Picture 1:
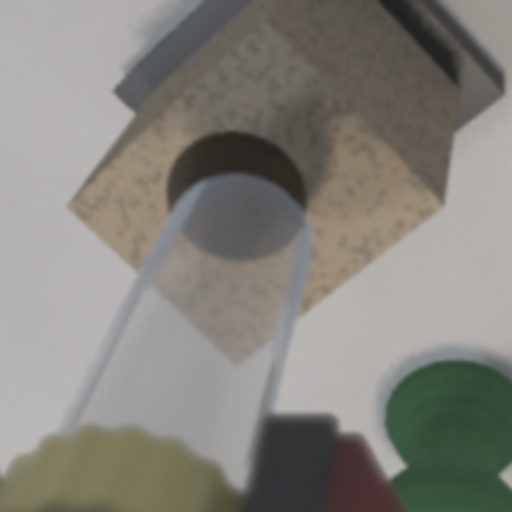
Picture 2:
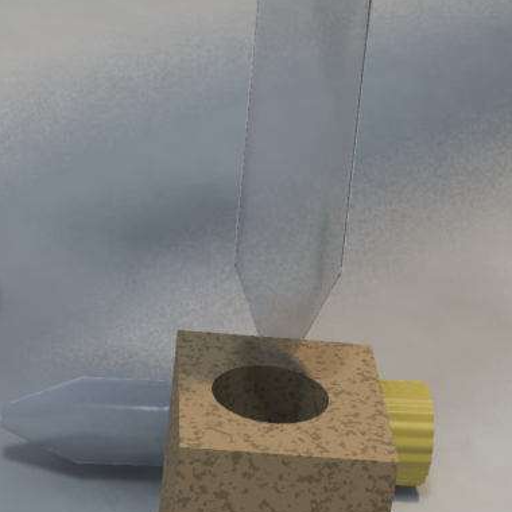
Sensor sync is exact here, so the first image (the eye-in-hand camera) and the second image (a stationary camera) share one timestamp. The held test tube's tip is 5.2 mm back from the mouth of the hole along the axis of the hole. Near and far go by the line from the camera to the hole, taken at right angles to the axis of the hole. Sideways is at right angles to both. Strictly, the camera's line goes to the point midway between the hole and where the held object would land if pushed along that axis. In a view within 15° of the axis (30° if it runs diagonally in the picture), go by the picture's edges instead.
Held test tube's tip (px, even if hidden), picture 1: [256, 199]
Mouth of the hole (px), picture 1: [235, 197]
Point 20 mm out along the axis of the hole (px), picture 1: [206, 258]
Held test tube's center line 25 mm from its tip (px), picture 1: [229, 267]
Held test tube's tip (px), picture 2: [278, 356]
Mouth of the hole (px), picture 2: [270, 393]
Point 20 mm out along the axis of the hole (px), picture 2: [283, 292]
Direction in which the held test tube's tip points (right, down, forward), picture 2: [-0.09, 0.95, 0.31]
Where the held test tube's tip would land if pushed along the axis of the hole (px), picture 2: [275, 382]
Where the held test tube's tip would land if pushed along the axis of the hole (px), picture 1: [262, 184]

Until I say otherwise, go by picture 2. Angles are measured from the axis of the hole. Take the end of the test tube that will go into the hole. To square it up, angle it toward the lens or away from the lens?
Away from the lens

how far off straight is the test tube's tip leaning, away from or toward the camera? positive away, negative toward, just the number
-5°

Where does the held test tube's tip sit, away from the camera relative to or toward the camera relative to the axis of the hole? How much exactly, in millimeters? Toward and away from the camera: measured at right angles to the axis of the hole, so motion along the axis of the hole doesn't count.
4.6 mm away

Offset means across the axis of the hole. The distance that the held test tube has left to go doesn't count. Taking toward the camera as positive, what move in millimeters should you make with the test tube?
4.6 mm

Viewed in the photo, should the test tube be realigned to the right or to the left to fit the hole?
Left

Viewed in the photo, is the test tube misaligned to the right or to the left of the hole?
Right

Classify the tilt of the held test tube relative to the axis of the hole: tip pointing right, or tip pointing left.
Right

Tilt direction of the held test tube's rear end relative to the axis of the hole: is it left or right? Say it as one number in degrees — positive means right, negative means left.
-2

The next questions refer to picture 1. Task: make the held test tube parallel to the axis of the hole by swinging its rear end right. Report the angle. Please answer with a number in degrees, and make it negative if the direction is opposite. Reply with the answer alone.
-1
